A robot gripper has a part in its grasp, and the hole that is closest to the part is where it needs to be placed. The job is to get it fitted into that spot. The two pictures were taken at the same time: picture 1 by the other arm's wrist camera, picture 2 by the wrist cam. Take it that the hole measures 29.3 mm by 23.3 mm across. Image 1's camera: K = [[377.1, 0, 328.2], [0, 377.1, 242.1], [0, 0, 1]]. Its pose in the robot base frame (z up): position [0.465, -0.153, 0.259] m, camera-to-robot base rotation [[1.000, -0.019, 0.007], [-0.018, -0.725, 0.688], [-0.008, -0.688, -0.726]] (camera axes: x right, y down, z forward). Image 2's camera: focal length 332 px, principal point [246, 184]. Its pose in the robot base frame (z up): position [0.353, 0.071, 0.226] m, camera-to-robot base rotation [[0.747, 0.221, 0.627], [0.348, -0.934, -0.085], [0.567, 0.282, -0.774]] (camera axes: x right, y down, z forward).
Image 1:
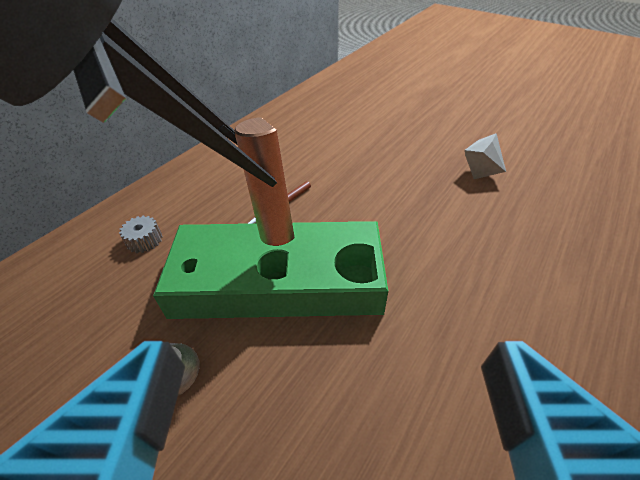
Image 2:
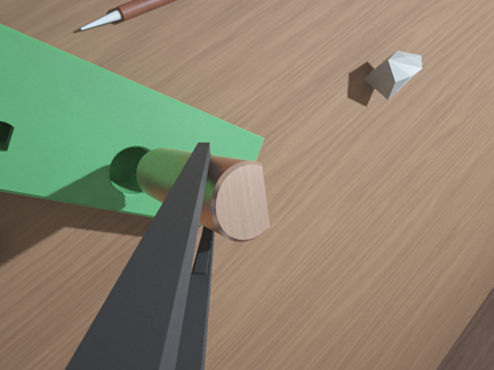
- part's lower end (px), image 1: [278, 235]
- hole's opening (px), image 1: [275, 264]
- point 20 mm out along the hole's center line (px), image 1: [272, 246]
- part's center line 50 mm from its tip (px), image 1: [266, 175]
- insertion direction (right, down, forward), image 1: [0.01, 0.69, 0.73]
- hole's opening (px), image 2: [135, 171]
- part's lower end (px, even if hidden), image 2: [161, 173]
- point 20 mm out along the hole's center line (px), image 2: [146, 180]
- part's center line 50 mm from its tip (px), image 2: [203, 187]
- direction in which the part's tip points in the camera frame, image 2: [-0.56, -0.14, 0.82]
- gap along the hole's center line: 25.2 mm
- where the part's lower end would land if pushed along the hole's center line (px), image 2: [146, 162]
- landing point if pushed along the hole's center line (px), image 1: [282, 257]
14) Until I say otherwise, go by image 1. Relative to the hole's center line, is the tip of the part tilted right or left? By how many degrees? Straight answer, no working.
right, 2 degrees
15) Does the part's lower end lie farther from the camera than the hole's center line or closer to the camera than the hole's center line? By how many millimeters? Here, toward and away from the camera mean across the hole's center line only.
farther, 5.9 mm
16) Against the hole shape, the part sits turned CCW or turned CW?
CCW
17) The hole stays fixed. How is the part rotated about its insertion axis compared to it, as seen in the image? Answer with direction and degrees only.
counterclockwise 29 degrees
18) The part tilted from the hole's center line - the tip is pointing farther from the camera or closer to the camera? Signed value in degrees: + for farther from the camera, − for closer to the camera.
-8
